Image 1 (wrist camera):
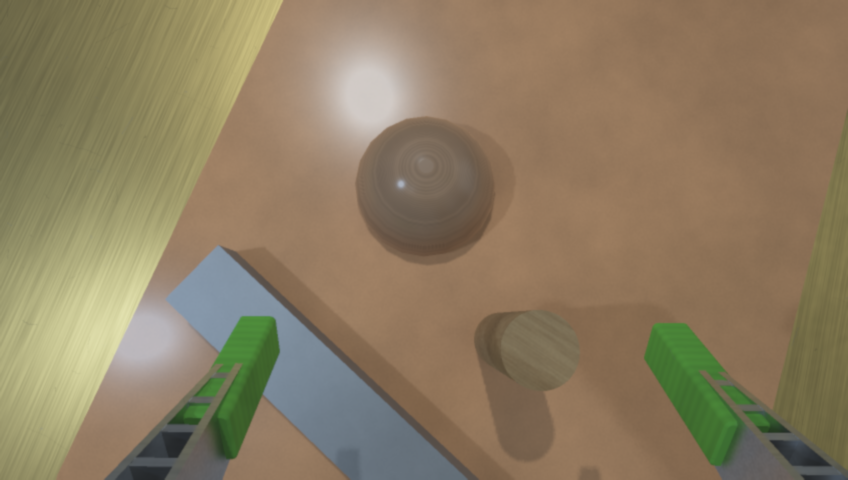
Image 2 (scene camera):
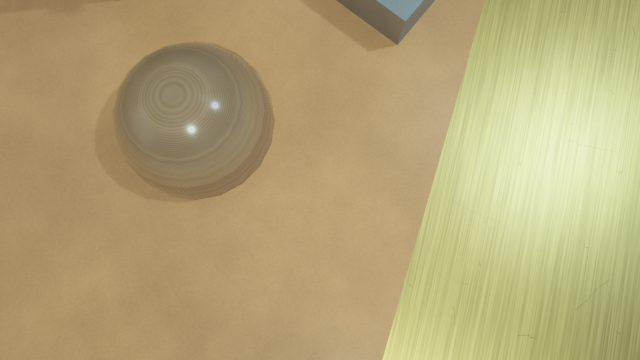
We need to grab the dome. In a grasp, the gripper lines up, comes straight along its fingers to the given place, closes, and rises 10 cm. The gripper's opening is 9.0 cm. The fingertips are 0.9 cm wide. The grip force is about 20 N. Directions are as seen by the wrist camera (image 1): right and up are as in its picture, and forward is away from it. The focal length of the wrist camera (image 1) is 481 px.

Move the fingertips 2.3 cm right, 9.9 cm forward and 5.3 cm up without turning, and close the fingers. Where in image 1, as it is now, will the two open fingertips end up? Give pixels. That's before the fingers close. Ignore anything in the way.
(395, 173) and (595, 177)

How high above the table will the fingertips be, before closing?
2.3 cm

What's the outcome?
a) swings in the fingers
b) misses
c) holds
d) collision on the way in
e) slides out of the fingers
d

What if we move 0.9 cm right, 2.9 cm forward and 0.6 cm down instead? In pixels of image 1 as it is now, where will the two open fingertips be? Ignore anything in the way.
(338, 334) and (634, 339)

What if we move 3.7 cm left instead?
(127, 335) and (498, 341)

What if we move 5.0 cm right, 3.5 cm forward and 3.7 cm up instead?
(469, 196) and (752, 202)

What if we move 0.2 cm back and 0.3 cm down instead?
(277, 347) and (651, 353)
